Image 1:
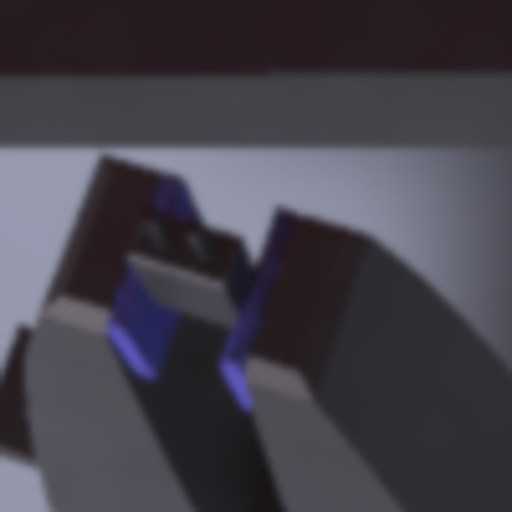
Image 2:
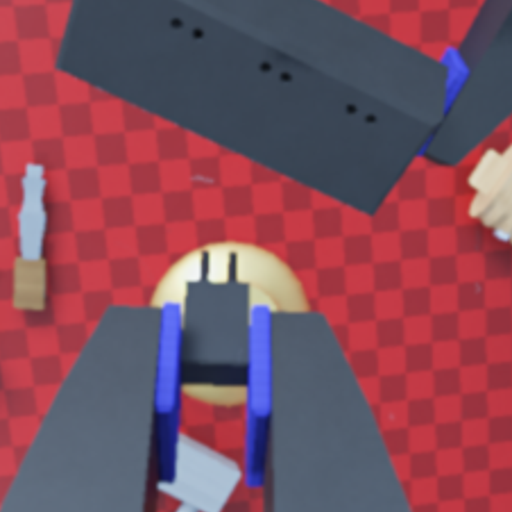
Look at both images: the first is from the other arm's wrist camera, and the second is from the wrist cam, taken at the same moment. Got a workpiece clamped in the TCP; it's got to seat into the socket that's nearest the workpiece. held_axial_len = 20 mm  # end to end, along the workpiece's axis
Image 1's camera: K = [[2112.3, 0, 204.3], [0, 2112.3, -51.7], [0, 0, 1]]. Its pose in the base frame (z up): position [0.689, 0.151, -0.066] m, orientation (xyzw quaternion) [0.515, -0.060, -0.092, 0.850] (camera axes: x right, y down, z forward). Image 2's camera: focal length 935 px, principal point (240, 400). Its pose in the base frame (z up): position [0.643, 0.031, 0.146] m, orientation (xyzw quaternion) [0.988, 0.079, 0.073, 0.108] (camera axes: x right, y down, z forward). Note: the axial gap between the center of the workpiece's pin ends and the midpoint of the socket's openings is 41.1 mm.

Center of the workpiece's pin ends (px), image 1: (171, 220)
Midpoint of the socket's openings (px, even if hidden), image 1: (181, 68)
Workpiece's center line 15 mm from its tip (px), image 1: (199, 274)
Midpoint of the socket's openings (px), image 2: (275, 72)
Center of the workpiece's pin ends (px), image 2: (219, 254)
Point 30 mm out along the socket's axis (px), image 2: (236, 198)
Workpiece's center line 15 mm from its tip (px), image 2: (215, 340)
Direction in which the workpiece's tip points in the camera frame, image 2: [0.01, -0.78, 0.63]
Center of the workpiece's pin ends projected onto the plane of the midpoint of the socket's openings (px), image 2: (275, 72)
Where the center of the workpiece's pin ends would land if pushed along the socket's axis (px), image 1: (181, 70)
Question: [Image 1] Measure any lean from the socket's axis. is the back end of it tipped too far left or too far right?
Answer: right
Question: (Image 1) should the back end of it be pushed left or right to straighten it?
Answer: left
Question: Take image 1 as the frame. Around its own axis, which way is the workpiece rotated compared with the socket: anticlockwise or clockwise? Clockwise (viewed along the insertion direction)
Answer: Anticlockwise
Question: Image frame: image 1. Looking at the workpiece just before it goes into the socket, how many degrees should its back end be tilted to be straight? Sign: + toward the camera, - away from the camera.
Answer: -5°
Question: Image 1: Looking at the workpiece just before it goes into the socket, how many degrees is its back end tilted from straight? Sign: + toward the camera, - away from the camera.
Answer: +5°
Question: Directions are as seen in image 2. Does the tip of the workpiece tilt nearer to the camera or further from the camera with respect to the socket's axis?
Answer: Further
